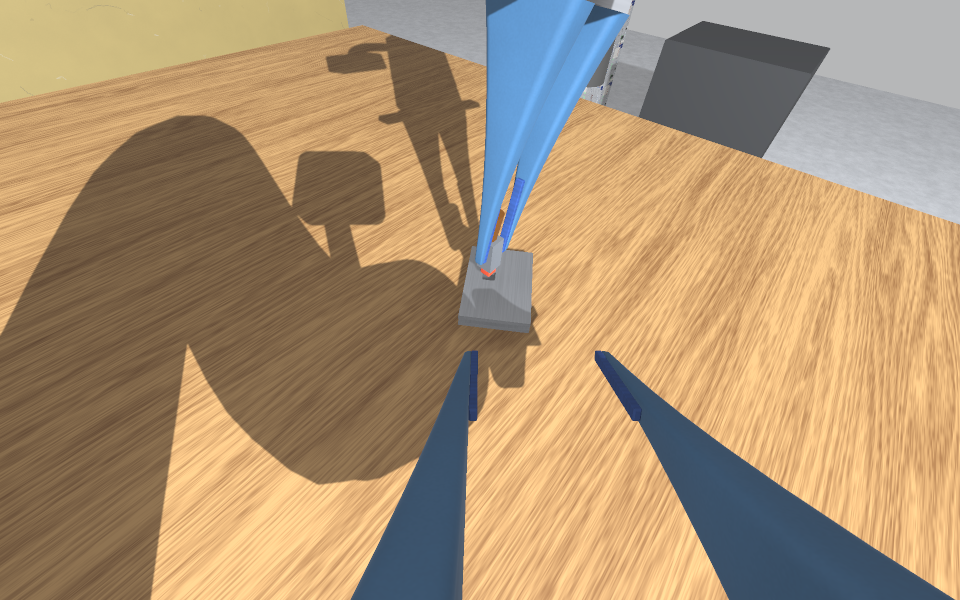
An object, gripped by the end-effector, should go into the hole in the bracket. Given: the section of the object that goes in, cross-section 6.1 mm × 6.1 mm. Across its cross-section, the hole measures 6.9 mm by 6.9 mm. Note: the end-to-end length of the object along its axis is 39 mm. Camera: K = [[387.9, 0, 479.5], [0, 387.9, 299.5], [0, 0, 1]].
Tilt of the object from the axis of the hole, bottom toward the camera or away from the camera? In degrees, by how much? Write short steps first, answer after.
If it were straight, the object would be seen about 46° from end-on
It's seen about 44° from end-on
Its back end leans 46 - 44 = 2° toward the camera, so its bottom points away from the camera
So: 2° away
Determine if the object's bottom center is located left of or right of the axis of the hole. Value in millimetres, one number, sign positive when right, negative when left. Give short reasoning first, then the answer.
Bottom at [487, 271], hole at [488, 275]
Gap along the axis ≈ 4.2 mm
Pushed straight in, it lands at [487, 276]
Its miss has a component of 1.3 px left
Scale that way ≈ 1.8 px/mm
Offset = 1.3 / 1.8 = 0.7 mm
So: -0.7
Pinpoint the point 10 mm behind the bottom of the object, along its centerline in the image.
[489, 258]
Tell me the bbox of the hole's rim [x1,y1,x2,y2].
[482, 270, 495, 280]
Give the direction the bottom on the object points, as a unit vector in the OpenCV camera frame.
[-0.06, 0.64, 0.77]
